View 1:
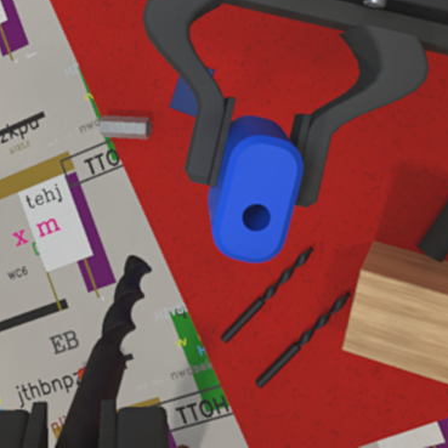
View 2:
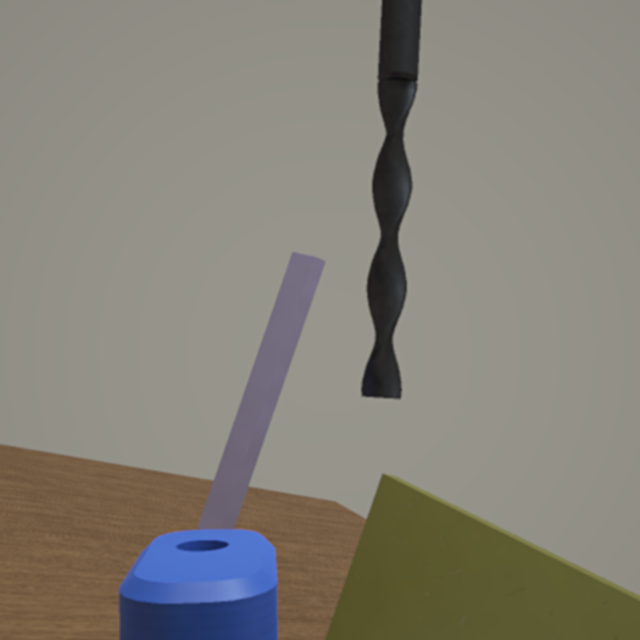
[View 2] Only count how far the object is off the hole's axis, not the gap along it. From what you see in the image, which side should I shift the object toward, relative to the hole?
The left
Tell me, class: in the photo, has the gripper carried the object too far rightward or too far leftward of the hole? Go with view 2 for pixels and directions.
It has carried it too far rightward.
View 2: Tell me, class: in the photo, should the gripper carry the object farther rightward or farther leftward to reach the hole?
It should carry it farther leftward.
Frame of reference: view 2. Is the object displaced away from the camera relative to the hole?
Yes
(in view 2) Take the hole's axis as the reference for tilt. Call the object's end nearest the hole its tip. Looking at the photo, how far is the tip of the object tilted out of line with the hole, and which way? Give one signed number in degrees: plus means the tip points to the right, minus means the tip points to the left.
-3.7°
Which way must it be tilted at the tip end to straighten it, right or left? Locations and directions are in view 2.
right
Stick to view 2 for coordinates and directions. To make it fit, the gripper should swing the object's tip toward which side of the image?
Right
